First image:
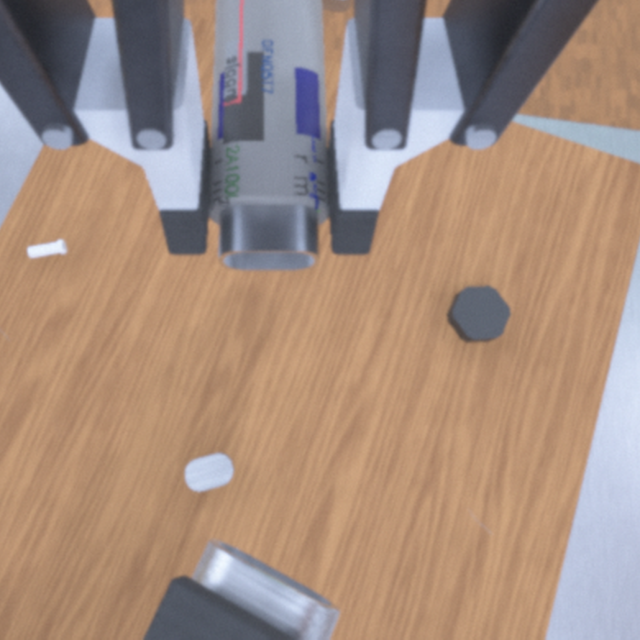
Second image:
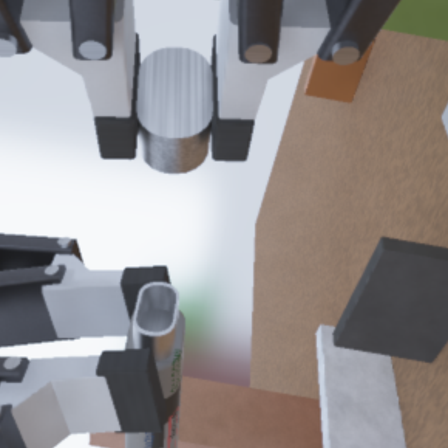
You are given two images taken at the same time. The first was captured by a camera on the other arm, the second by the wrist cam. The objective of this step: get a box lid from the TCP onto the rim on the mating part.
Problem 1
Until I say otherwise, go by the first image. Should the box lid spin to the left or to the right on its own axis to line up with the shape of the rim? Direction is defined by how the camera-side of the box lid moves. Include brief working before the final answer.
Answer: Across its leading end, its midline runs from (211, 537) to (341, 610)
Matched to the rim, that would run from (209, 538) to (340, 609)
So it's rolled about 6° to the left
Answer: Right

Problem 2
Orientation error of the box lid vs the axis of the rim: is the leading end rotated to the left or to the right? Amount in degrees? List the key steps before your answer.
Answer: Leading end at (274, 572)
10 mm back along its center line: (248, 630)
If it were straight, that would be at (274, 638)
The difference has a component of 25.5 px to the left
At about 5.82 px/mm, that's 25.5 / 5.82 = 4.4 mm
Its rear end leans asin(4.4 / 10) = 26° that way, so its leading end points to the right
Answer: Right, 26°

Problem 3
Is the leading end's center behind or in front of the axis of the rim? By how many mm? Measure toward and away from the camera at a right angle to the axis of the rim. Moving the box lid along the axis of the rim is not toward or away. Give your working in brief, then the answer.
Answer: The first image: leading end at (274, 572), rim at (269, 261)
The second image: leading end at (174, 129), rim at (156, 307)
Let g be the gap along the axis, d the offset away from the first image's camera, and s the offset to the right in the first image
s ≈ 0.9 mm
In the first image it looks 55.2 mm out along the axis: 0.93 g + 0.36 d = 55.2
In the second image it looks 2.9 mm across the axis (right is positive): 0.99 d + 0.11 s = 2.9
Solving: g = 58.3 mm, d = 2.8 mm
Answer: Behind, 2.8 mm

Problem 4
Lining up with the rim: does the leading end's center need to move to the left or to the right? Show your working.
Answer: Leading end at (274, 572), rim at (269, 261)
Gap along the axis ≈ 58.0 mm
Pushed straight on, it lands at (273, 266)
Its miss has a component of 4.2 px to the right
Scale that way ≈ 4.79 px/mm
Offset = 4.2 / 4.79 = 0.9 mm
Answer: Left

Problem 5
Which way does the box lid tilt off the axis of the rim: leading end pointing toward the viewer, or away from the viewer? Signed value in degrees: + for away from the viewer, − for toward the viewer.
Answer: -1

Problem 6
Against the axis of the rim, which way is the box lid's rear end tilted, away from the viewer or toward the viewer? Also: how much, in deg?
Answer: Away, 1°
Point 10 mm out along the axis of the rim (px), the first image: (269, 307)
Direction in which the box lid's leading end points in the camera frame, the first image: [0.44, -0.84, 0.32]
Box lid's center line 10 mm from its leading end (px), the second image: (175, 103)
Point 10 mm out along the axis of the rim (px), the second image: (157, 281)
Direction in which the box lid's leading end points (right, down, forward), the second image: [-0.04, 0.56, 0.83]
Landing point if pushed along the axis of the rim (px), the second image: (166, 306)

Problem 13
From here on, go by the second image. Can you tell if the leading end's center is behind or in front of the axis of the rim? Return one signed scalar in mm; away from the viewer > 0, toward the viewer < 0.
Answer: 0.6

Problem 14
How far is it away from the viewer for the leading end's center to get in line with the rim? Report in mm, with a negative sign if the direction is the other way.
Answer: -0.6
